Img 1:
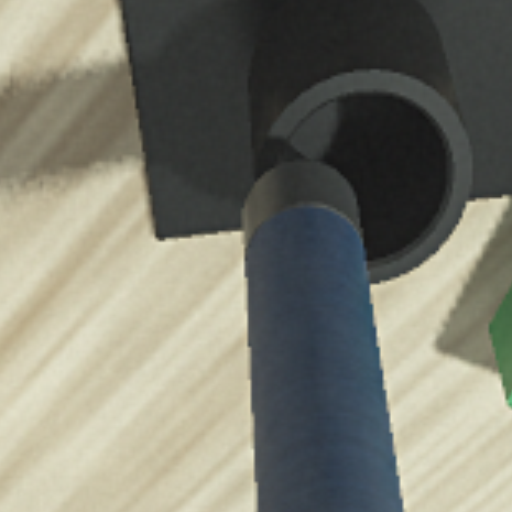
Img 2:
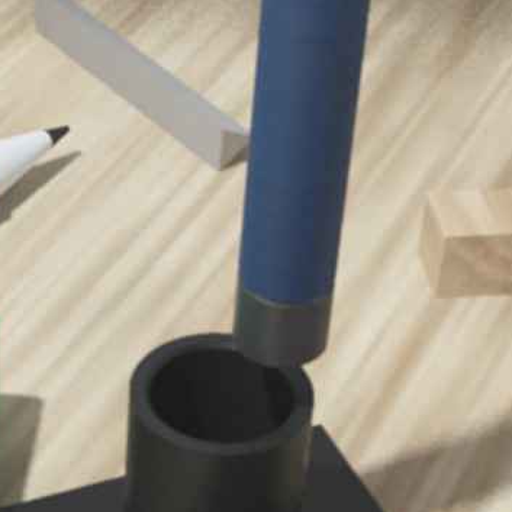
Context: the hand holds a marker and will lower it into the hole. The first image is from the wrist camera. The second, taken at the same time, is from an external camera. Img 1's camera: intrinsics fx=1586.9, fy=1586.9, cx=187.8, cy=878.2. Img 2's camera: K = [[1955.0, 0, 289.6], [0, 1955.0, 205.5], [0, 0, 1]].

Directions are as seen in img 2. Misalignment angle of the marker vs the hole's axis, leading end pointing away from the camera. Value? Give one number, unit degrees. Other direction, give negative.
0

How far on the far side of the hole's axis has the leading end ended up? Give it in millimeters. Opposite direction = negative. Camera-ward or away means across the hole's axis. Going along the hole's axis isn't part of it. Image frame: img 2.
3.3

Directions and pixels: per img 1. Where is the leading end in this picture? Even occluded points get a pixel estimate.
(299, 214)

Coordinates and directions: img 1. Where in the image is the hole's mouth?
(363, 183)

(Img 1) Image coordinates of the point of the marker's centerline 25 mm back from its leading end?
(310, 318)

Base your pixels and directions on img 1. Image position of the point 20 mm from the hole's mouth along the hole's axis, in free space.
(375, 260)

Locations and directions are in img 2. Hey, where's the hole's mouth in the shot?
(222, 391)

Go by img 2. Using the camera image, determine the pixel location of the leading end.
(279, 341)

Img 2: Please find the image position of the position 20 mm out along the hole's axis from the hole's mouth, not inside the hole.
(231, 283)

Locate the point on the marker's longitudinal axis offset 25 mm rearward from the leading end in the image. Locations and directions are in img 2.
(294, 202)

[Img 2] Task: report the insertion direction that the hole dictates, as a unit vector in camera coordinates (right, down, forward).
[-0.09, 0.81, 0.57]

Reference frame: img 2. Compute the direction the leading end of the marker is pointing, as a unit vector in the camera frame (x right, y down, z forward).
[-0.09, 0.81, 0.57]

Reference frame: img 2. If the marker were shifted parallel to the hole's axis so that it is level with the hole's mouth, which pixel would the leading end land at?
(275, 381)

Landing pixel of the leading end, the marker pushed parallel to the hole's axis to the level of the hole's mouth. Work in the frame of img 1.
(296, 186)
